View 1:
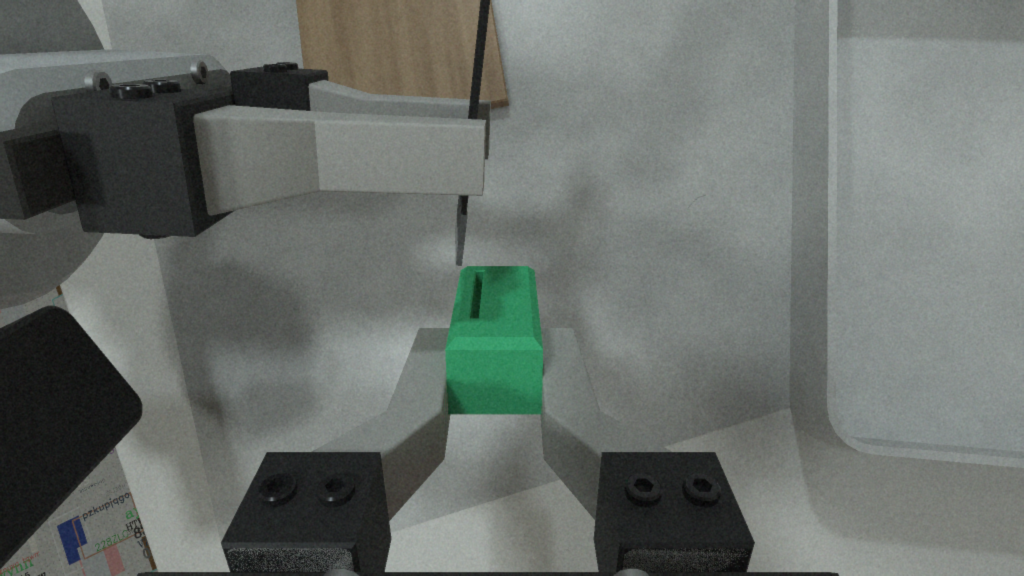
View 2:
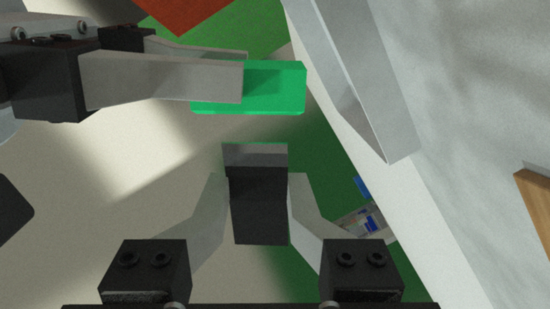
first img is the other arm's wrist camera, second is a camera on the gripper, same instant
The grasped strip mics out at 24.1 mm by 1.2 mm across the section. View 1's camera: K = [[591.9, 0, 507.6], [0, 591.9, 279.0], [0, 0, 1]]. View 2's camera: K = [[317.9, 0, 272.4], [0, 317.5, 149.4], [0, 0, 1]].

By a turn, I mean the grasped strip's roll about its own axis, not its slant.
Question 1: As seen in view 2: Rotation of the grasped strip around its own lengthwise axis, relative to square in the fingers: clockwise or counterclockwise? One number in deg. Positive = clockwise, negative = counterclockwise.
+5
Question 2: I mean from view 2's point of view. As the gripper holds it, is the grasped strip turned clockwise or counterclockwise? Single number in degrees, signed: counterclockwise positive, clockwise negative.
-5
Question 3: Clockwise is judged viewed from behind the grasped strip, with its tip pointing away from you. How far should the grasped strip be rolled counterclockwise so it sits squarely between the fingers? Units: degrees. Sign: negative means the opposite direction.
-5
